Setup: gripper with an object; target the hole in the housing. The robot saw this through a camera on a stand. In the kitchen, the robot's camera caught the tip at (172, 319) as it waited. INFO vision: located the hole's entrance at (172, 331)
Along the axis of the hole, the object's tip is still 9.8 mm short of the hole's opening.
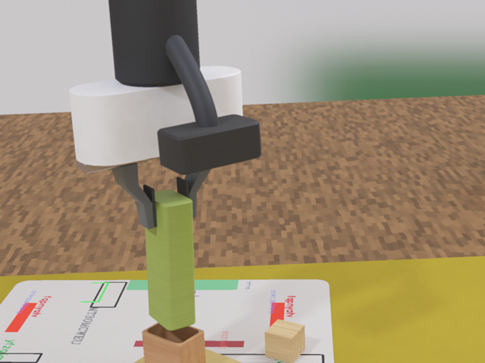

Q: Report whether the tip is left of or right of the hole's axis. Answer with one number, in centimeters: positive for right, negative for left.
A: 0.00
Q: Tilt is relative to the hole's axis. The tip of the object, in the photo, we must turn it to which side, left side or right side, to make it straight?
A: right
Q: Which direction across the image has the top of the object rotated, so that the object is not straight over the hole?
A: Right
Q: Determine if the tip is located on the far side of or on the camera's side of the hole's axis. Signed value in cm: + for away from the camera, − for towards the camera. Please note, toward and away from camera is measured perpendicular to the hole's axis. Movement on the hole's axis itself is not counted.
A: 0.01
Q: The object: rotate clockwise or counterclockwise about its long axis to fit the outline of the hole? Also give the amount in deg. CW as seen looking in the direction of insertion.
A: 19° counterclockwise
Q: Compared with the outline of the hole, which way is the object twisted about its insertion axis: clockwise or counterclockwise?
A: It's twisted clockwise.
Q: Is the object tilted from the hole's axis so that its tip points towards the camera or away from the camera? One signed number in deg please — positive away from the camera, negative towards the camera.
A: -1
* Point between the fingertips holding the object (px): (168, 220)
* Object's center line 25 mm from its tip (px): (170, 287)
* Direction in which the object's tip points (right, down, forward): [0.01, 0.96, 0.29]
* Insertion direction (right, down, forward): [0.04, 0.95, 0.31]
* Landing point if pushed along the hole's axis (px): (172, 331)
